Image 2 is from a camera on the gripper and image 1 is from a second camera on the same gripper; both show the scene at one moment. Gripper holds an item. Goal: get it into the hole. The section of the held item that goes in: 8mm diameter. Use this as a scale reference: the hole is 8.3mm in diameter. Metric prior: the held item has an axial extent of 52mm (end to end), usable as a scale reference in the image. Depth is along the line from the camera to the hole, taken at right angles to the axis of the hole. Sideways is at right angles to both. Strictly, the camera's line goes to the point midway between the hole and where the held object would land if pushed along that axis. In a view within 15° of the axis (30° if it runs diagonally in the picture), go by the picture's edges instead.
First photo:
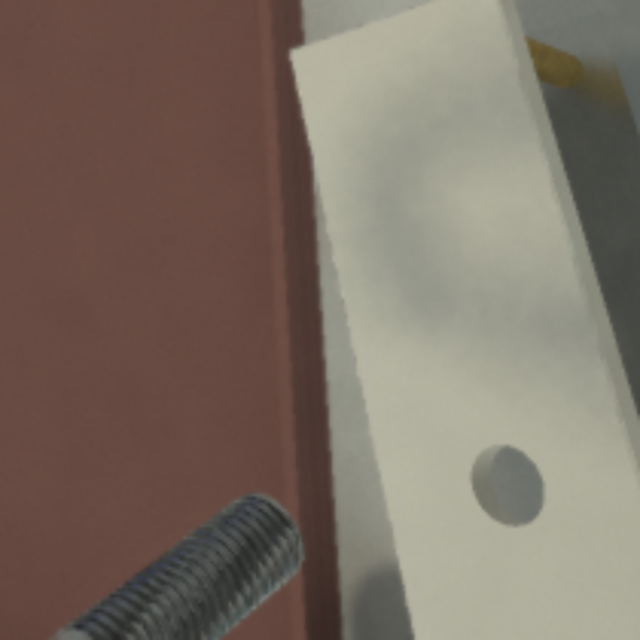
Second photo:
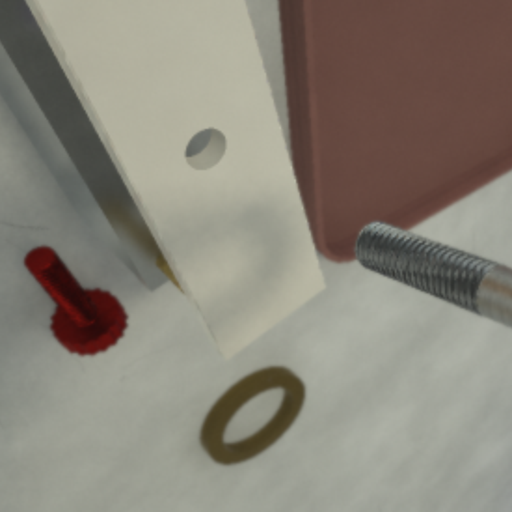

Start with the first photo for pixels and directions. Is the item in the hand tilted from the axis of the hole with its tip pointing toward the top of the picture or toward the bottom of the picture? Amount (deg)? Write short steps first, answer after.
Tip at x=268, y=533
10 mm back along its center line: x=205, y=583
If it were straight, that would be at x=204, y=543
The difference has a component of 40.7 px toward the bottom of the picture
At about 12.88 px/mm, that's 40.7 / 12.88 = 3.2 mm
Its rear end leans asin(3.2 / 10) = 19° that way, so its tip points toward the top of the picture
Answer: Up, 19 degrees
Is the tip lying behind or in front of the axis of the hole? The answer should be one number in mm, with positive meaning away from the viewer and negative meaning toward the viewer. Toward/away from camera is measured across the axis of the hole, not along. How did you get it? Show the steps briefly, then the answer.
The first photo: tip at x=268, y=533, hole at x=507, y=485
The second photo: tip at x=372, y=244, hole at x=206, y=149
Let g be the gap along the axis, d the offset away from the first photo's camera, and s the offset downward in the first photo
s ≈ 1.3 mm
In the first photo it looks 21.9 mm out along the axis: 0.43 g + 0.9 d - 0.01 s = 21.9
In the second photo it looks 27.7 mm out along the axis: 0.7 g + 0.23 d - 0.67 s = 27.7
Solving: g = 38.9 mm, d = 5.7 mm
Answer: 5.7
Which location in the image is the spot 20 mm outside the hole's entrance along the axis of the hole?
x=419, y=496
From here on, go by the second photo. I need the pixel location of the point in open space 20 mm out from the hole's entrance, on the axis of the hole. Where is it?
x=274, y=209
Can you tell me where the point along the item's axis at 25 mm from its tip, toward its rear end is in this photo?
x=489, y=289
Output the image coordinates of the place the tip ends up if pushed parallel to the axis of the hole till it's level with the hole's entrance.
x=231, y=126
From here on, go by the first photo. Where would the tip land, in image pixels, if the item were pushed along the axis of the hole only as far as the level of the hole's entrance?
x=461, y=504
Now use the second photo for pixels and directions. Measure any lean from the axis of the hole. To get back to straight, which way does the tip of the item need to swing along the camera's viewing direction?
Toward the camera
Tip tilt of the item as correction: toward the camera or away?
As correction, the tip should be tilted 15° toward the camera.
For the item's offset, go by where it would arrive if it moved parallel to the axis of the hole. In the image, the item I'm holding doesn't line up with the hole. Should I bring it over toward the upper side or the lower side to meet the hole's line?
lower
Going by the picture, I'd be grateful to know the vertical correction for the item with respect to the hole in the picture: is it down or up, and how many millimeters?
Down, 6.0 mm
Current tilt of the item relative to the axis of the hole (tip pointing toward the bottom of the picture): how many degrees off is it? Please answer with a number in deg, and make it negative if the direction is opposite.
13
